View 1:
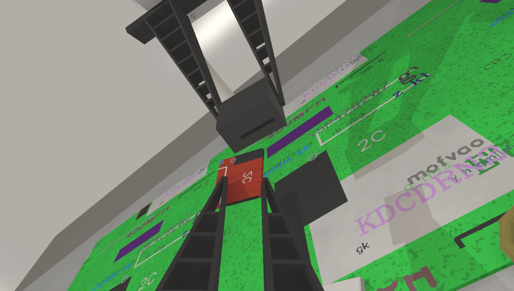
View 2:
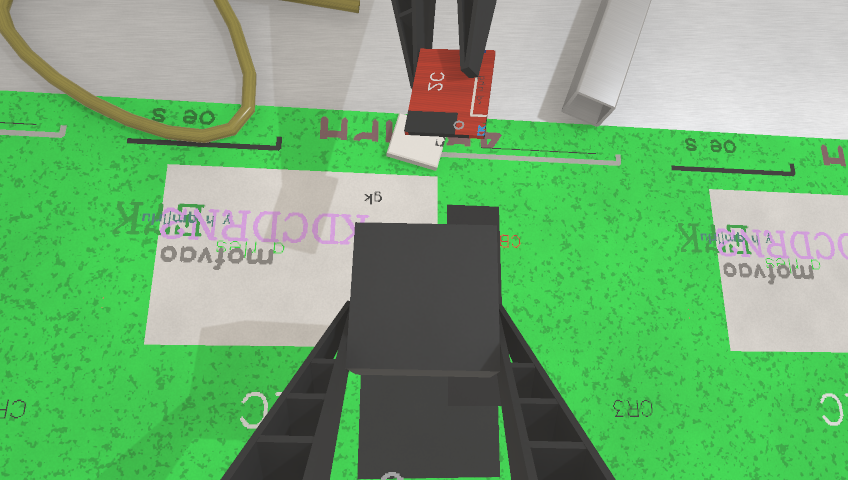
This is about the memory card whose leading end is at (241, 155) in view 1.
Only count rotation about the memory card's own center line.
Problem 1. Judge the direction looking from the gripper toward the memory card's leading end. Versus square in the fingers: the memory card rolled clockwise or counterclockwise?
Counterclockwise

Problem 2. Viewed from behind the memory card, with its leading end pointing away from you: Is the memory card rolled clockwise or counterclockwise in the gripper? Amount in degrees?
Counterclockwise, 26°

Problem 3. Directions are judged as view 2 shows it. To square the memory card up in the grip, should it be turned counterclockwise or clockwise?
Counterclockwise

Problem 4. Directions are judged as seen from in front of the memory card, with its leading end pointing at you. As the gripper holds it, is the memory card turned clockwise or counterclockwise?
Clockwise
